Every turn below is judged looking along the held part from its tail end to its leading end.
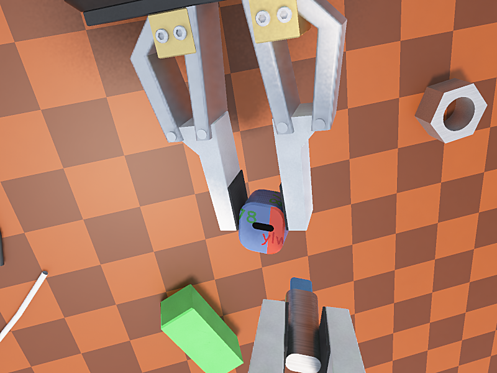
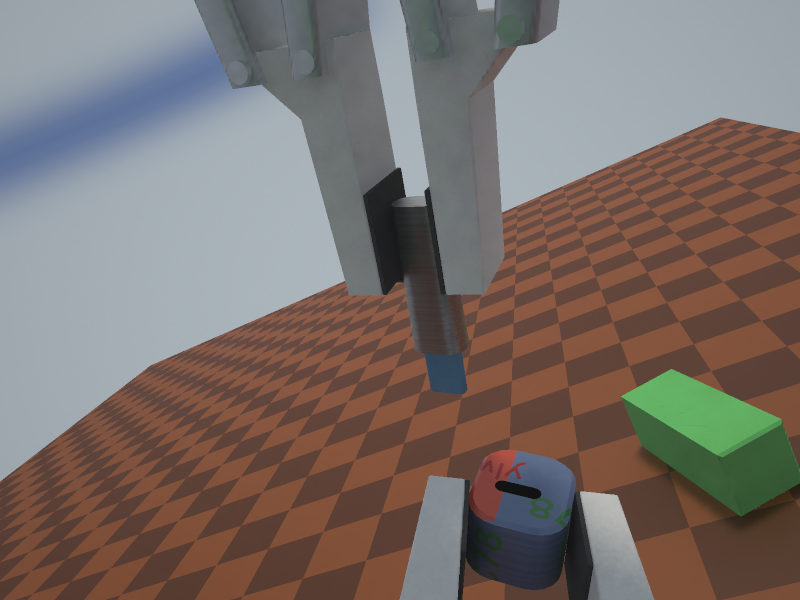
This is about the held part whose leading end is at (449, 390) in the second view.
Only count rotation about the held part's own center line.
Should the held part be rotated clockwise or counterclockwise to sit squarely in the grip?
Counterclockwise
